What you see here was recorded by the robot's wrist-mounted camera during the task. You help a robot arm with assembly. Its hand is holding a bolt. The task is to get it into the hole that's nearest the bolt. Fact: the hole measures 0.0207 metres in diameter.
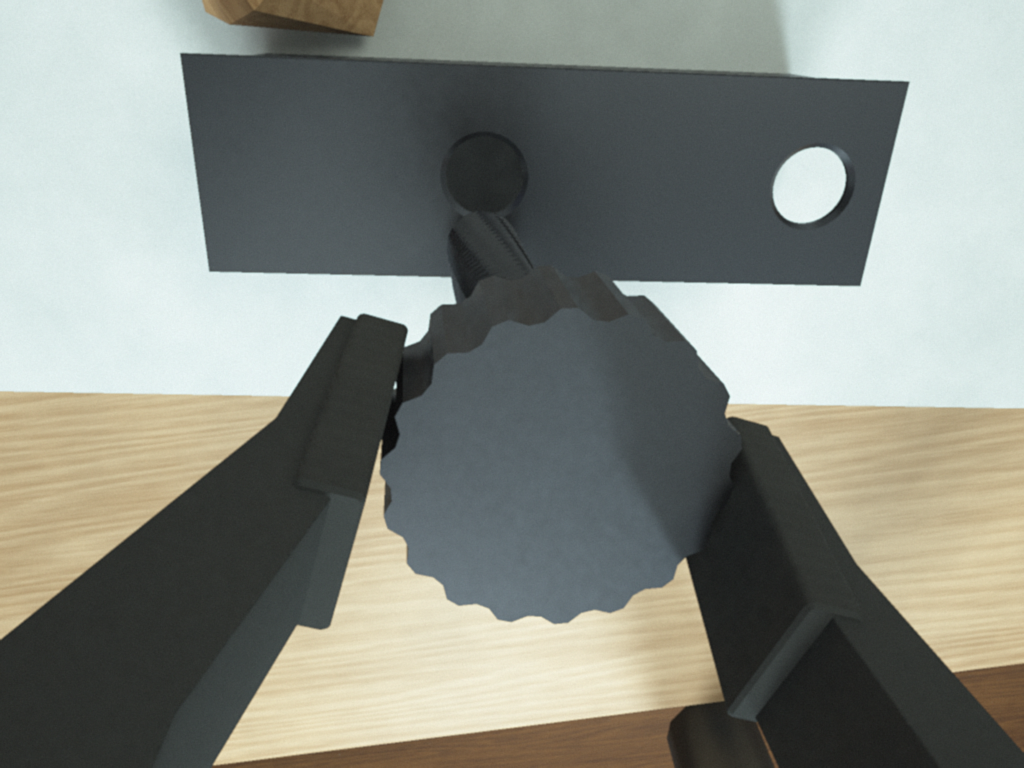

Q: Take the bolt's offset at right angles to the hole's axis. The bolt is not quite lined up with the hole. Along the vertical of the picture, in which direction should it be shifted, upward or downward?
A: Upward
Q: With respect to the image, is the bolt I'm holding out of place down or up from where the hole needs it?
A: down
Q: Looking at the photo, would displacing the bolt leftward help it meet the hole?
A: No
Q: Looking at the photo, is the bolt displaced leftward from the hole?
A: Yes
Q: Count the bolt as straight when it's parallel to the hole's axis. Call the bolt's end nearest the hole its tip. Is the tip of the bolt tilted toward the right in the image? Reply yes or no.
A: no
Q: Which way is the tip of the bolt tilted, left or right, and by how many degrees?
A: Left, 4 degrees
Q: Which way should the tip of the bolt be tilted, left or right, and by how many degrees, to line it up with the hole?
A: Right, 4 degrees
